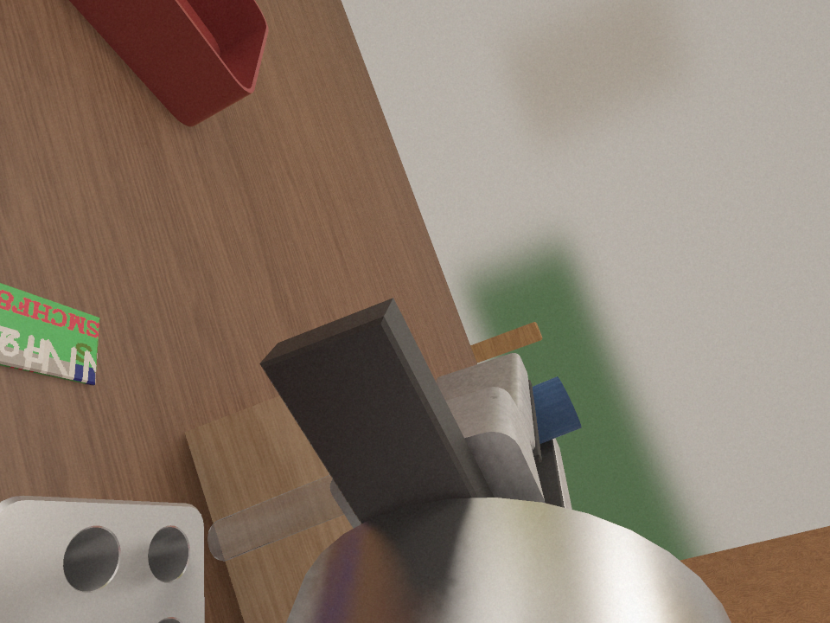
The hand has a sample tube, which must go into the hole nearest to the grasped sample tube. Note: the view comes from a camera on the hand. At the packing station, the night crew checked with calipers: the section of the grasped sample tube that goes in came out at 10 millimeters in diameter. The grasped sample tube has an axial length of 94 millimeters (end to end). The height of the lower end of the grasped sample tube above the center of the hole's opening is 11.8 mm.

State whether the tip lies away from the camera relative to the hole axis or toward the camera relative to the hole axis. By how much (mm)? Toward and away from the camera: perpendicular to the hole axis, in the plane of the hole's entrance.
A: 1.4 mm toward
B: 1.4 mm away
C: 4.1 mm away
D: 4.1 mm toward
C
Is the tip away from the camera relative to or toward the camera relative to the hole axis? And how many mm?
Away, 4.1 mm
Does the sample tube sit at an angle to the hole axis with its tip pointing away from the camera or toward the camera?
Toward
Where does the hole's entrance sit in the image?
(170,553)
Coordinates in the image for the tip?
(219,541)
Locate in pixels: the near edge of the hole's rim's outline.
(149,559)
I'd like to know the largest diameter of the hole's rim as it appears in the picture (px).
55 px
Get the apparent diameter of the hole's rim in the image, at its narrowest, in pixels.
40 px
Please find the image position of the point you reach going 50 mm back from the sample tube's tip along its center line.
(396,470)
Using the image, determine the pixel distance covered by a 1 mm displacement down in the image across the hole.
4.3
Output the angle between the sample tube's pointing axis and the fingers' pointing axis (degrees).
100 degrees
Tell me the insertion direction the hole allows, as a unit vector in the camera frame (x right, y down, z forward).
[-0.90, 0.36, 0.24]
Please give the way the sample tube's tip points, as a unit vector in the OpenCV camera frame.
[-0.91, 0.40, 0.13]
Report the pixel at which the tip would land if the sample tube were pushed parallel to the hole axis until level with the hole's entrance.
(182,552)
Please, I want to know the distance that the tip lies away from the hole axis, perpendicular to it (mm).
4.1 mm
